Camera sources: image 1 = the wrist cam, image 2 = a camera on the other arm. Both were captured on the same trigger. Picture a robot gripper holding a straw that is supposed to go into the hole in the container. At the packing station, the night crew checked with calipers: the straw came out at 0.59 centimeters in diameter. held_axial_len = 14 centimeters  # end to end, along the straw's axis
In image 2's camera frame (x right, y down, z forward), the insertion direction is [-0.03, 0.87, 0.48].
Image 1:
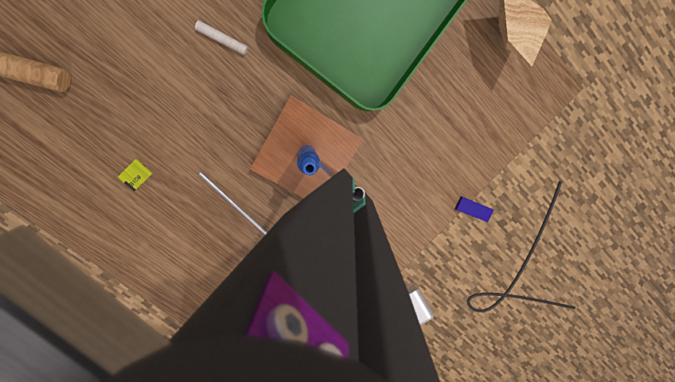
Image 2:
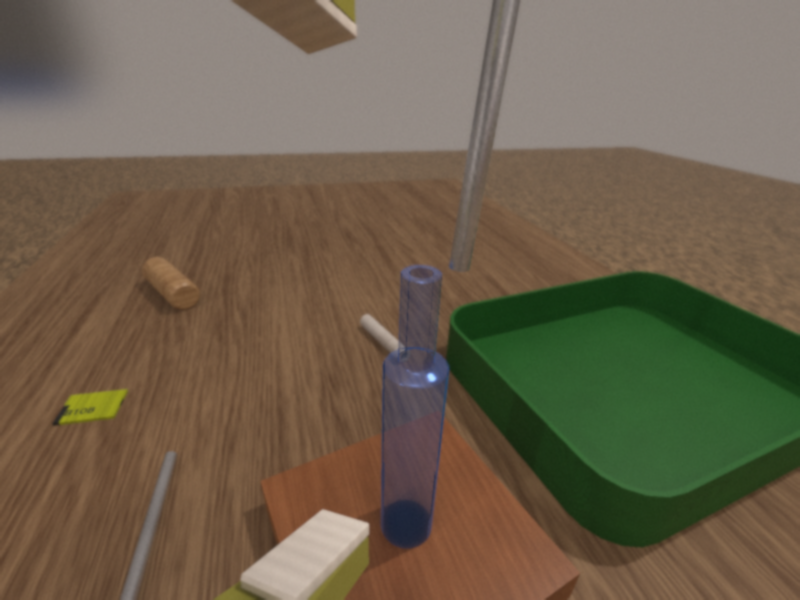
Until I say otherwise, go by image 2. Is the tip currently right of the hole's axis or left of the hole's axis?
Right
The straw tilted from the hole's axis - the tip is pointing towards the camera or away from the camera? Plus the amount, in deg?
1° towards
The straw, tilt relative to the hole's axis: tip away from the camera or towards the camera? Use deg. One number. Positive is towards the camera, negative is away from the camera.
1
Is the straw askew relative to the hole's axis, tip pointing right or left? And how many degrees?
4° left
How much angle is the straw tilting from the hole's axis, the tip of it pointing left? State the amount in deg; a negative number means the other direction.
4
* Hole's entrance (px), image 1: [309, 168]
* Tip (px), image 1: [321, 163]
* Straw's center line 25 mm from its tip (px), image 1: [324, 166]
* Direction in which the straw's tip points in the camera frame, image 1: [-0.16, -0.17, 0.97]
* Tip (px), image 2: [459, 267]
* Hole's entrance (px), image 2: [421, 272]
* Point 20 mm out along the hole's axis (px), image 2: [425, 204]
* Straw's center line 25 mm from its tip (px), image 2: [475, 178]
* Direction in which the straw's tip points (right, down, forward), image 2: [-0.09, 0.88, 0.47]
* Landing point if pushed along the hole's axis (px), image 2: [458, 275]
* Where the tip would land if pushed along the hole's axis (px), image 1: [321, 163]
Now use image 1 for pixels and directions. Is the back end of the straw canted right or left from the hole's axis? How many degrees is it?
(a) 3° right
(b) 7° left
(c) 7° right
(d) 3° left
a
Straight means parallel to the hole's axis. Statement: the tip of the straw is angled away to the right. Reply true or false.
false
